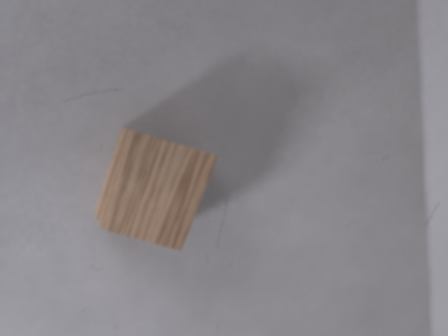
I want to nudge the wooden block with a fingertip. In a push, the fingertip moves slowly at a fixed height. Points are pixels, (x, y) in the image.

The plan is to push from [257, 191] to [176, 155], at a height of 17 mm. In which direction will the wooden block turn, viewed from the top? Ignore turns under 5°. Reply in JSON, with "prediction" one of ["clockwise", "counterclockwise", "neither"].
{"prediction": "counterclockwise"}
